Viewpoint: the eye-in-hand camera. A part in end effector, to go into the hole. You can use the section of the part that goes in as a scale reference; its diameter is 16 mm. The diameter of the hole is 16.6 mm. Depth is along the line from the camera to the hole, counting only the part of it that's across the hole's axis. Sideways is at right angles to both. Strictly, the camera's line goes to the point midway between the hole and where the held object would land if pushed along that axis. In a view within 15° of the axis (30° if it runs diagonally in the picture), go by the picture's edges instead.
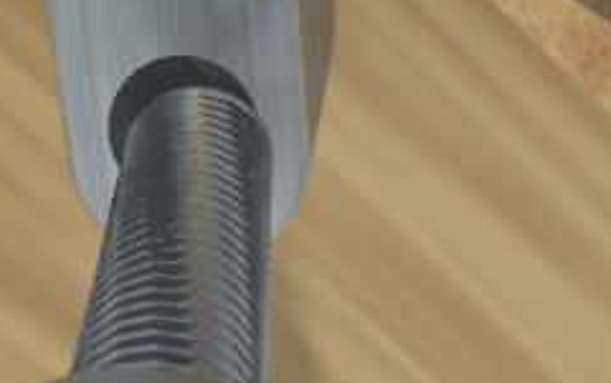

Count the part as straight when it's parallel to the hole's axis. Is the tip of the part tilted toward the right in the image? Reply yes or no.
no
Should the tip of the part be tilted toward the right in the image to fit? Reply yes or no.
yes
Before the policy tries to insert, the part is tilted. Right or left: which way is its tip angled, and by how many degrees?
Left, 5 degrees
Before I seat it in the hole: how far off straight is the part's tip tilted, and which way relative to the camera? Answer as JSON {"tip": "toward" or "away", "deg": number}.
{"tip": "toward", "deg": 2}
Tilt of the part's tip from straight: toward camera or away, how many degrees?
Toward, 2°
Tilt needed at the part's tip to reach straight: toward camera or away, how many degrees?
Away, 2°
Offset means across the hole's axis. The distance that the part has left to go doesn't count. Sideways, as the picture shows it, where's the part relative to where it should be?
Too far right
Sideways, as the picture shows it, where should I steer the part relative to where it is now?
Further left
